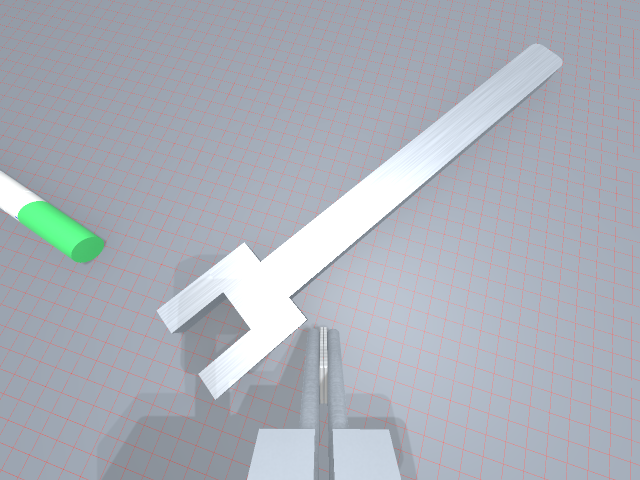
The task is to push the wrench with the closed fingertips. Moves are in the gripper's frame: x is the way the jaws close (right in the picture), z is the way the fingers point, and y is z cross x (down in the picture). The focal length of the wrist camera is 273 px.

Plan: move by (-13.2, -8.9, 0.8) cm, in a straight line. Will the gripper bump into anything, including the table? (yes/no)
yes

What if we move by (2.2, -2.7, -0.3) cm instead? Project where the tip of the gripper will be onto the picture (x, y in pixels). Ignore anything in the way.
(372, 294)
